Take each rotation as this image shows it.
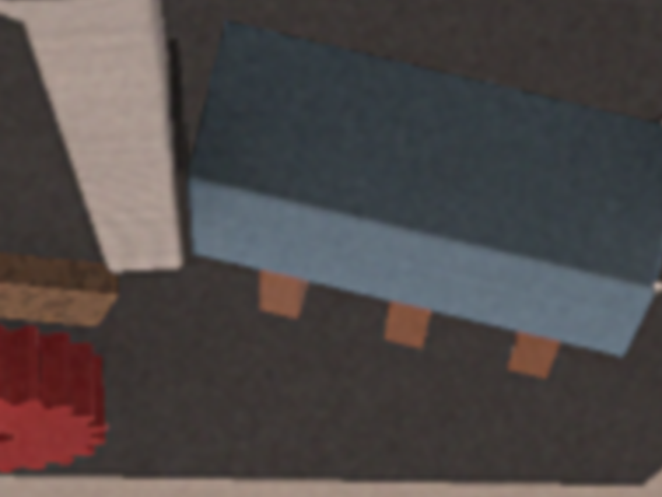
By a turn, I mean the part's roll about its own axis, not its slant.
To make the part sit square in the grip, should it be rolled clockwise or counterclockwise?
counterclockwise
